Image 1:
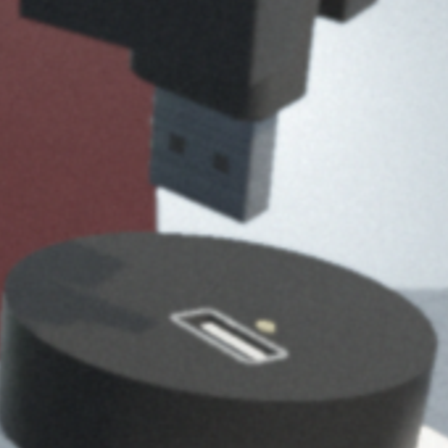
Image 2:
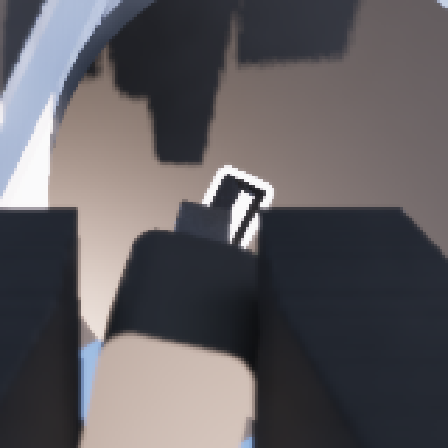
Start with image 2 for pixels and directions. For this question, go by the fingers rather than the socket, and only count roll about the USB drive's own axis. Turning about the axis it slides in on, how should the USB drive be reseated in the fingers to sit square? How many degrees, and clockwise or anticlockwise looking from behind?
11 degrees anticlockwise

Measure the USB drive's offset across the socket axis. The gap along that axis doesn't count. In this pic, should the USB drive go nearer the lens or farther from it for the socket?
Farther

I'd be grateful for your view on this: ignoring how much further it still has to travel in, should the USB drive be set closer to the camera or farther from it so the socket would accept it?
farther

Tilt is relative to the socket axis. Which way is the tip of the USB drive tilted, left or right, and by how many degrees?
Right, 11 degrees

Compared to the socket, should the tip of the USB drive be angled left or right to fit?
Left.

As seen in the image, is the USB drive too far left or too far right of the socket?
Too far left

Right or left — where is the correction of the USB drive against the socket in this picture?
Right

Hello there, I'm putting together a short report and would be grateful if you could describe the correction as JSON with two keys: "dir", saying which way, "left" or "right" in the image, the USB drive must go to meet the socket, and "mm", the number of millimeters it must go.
{"dir": "right", "mm": 3.2}

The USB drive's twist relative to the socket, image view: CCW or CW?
CCW

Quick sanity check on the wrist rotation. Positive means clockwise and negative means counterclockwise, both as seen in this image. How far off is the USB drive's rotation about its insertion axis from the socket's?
-16°
